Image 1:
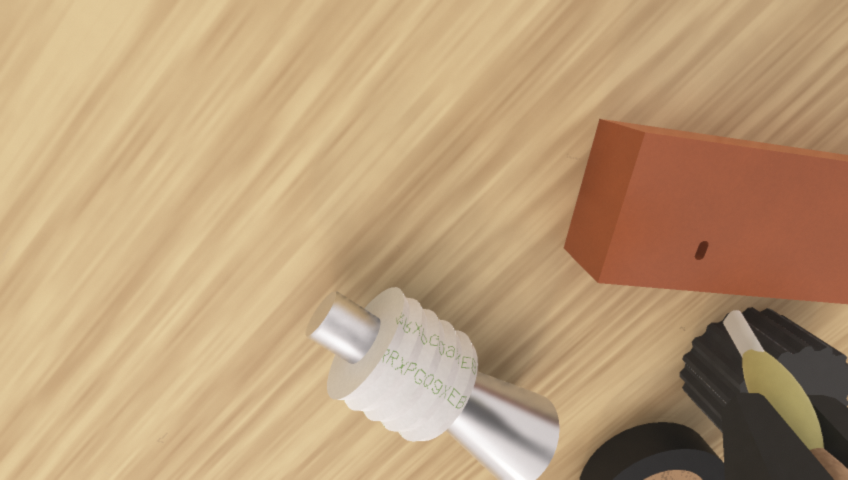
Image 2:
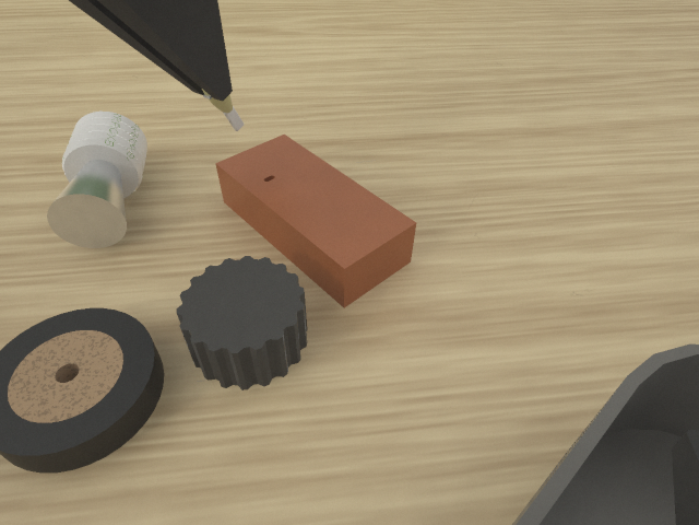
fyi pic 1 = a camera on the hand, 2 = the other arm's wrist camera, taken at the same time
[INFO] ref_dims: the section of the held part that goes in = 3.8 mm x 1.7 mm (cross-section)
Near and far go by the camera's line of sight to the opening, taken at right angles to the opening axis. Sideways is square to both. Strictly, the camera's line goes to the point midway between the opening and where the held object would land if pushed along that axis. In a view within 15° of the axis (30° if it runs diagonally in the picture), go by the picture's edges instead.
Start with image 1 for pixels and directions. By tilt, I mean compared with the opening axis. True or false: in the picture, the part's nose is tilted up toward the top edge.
True
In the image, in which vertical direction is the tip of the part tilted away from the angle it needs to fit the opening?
Up
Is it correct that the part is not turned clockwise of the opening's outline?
Yes
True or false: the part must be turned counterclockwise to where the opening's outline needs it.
False
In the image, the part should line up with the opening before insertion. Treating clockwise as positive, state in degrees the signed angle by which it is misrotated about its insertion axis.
-9°
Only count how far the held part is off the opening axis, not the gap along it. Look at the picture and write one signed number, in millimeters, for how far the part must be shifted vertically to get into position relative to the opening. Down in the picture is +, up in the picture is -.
-7 mm
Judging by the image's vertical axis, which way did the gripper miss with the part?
Down
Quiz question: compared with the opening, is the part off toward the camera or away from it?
Toward it
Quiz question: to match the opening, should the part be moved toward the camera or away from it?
Away from it
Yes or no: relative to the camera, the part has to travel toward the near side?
No
